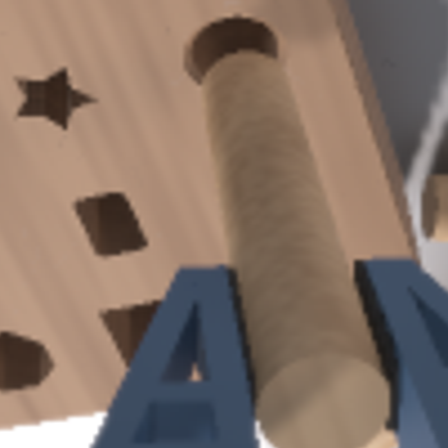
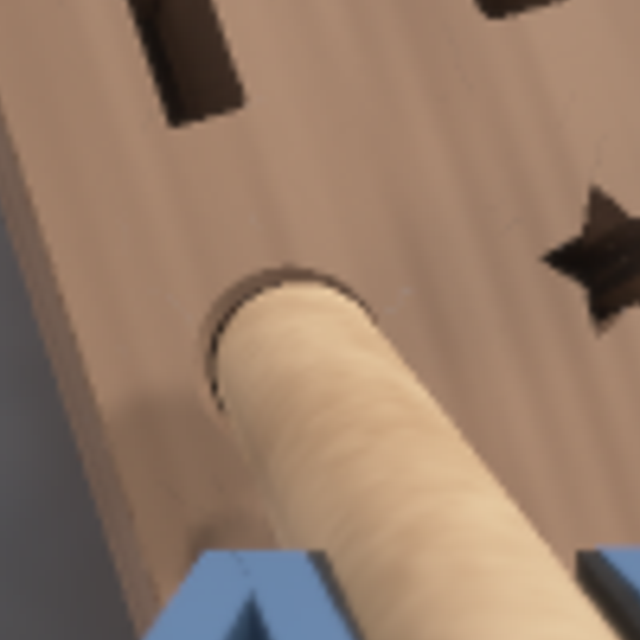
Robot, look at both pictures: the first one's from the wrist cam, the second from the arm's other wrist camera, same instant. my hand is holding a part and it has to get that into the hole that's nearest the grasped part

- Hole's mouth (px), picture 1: (235,55)
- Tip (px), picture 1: (245,92)
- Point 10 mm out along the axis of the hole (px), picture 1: (240,101)
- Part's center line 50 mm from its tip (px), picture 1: (287,263)
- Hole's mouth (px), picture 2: (291,364)
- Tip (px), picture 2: (299,367)
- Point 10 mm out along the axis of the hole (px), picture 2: (310,348)
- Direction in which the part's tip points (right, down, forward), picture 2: [0.00, -0.25, 0.97]
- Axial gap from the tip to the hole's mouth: 10 mm
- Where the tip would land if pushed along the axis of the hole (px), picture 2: (281,381)
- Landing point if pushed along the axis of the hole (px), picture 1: (241,48)

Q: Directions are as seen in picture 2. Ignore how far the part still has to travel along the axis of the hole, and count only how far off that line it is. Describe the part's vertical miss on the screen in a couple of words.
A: Too far down

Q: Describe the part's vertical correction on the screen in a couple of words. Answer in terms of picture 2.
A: Move it up

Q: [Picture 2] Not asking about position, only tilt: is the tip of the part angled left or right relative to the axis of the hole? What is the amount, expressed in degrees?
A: Right, 1°

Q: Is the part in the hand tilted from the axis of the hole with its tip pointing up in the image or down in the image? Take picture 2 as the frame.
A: Up

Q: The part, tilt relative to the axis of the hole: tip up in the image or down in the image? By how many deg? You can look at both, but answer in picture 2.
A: Up, 19°

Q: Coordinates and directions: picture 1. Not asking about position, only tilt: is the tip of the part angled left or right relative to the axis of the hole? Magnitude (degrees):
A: Left, 3°
